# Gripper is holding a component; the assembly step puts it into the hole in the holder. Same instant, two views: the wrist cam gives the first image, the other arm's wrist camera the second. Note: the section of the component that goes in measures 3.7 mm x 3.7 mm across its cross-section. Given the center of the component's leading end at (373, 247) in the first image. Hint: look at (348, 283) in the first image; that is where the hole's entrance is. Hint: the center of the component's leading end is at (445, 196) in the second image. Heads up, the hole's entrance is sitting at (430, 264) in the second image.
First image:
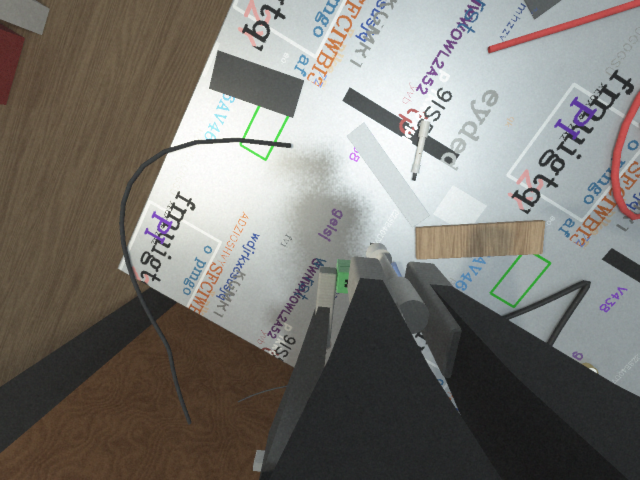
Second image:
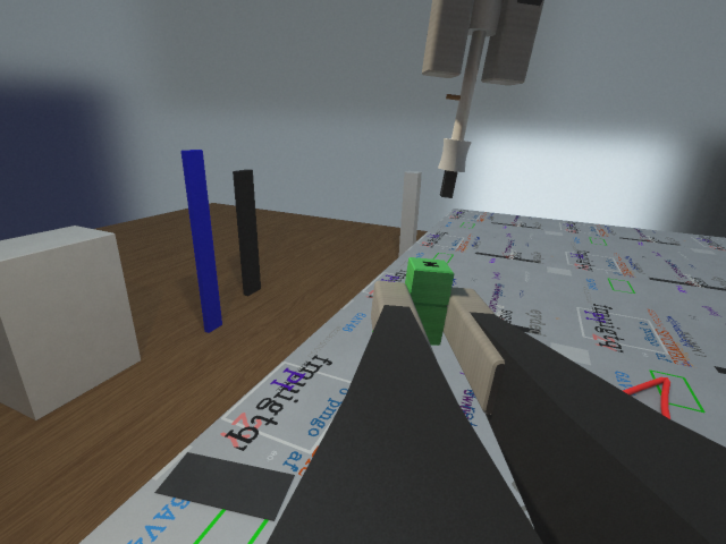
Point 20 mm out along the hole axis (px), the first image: (351, 299)
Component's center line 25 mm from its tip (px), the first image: (383, 266)
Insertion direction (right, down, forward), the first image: [0.01, -0.23, 0.97]
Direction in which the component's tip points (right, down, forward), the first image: [0.00, -0.27, 0.96]
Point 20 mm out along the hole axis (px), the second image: (442, 195)
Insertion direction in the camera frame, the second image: [-0.10, 0.94, 0.33]
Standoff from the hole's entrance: 17 mm
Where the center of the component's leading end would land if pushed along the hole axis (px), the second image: (437, 243)
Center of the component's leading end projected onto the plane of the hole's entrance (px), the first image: (368, 238)

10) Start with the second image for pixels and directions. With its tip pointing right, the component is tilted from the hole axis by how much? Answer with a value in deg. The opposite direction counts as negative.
-1.5

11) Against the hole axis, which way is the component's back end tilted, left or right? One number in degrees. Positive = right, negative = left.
1.5

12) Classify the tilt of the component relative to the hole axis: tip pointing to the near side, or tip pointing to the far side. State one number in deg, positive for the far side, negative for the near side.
1.6

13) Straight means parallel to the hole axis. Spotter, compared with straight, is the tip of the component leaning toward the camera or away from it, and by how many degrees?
Away from the camera, 1.6°

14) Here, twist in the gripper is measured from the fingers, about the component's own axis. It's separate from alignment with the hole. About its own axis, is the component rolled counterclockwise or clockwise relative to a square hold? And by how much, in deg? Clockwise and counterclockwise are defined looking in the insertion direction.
Can't tell exactly from this view: probably between 20.0 degrees clockwise and 14.0 degrees counterclockwise. I'd look again from closer, or from another side.

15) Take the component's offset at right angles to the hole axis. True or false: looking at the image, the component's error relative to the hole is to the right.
True

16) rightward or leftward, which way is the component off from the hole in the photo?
rightward

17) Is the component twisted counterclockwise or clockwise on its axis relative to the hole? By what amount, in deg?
Can't tell exactly from this view: probably between 25.0 degrees clockwise and 9.0 degrees counterclockwise. I'd look again from closer, or from another side.

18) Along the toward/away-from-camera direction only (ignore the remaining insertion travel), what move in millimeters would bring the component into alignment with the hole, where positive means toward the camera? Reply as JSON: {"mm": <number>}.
{"mm": 25}

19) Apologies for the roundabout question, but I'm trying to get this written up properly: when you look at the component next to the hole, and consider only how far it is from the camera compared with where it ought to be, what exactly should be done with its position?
Move it closer to the camera
